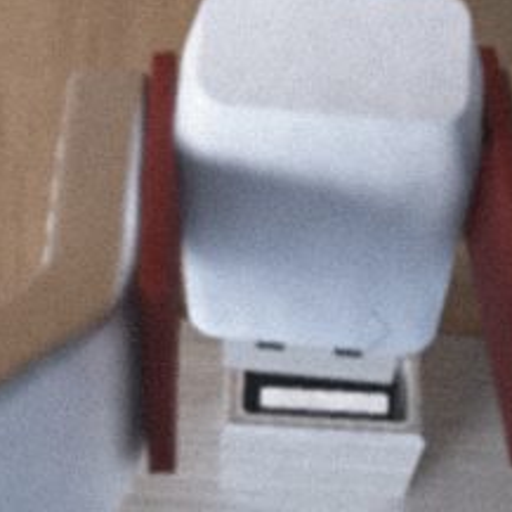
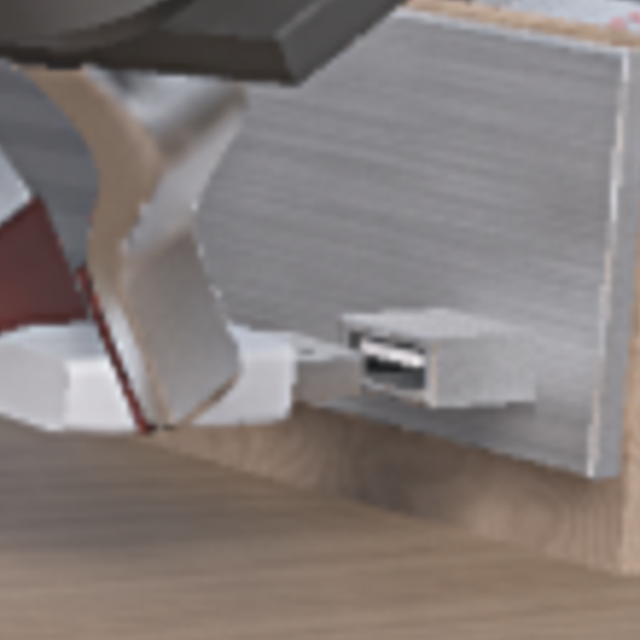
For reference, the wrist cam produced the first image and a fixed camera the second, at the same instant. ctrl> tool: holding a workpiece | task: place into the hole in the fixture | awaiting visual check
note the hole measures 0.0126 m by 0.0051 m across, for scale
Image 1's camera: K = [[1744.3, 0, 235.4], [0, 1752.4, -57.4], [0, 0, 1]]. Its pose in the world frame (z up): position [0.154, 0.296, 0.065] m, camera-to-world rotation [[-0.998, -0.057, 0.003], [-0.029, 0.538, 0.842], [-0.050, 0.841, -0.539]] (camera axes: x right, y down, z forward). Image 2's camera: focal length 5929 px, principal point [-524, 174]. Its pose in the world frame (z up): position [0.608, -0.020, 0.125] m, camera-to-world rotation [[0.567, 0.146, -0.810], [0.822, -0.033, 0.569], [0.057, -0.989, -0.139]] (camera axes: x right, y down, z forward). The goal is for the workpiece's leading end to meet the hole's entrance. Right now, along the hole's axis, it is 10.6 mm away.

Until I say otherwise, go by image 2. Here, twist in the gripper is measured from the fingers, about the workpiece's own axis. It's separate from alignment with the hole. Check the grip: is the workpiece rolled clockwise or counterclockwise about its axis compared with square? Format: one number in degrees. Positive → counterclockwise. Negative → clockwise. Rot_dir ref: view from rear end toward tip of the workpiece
-7
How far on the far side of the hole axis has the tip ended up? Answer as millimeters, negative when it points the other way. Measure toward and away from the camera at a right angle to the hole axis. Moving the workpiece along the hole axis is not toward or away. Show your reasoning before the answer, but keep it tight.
Image 2: tip at [324, 362], hole at [384, 361]
Image 1: tip at [309, 345], hole at [325, 385]
Let g be the gap along the axis, d the offset away from image 2's camera, and s the offset downward in image 2
s ≈ -0.3 mm
In image 2 it looks 6.3 mm out along the axis: 0.73 g + 0.69 d = 6.3
In image 1 it looks -1.7 mm across the axis (right is positive): 0.92 d - 0.4 s = -1.7
Solving: g = 10.5 mm, d = -2.0 mm
Answer: -2.0
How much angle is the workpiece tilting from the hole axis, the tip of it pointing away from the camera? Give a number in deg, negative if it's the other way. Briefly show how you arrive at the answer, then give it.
Tip at [324, 362]
30 mm back along its center line: [118, 377]
If it were straight, that would be at [111, 377]
The difference has a component of 6.7 px toward the camera
At about 6.29 px/mm, that's 6.7 / 6.29 = 1.1 mm
Its rear end leans asin(1.1 / 30) = 2° that way, so its tip points away from the camera
Answer: 2
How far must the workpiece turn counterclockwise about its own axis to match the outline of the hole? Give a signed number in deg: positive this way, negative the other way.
3
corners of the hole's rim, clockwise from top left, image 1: [244, 348], [408, 357], [408, 423], [241, 413]
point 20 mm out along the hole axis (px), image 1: [347, 287]
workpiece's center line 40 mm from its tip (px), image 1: [331, 78]
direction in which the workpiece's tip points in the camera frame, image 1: [0.01, 0.54, 0.84]
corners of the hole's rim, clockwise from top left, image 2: [346, 328], [426, 348], [423, 395], [342, 374]
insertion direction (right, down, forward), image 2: [0.82, -0.03, 0.57]
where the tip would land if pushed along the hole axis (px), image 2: [397, 357]
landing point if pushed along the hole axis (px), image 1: [300, 393]
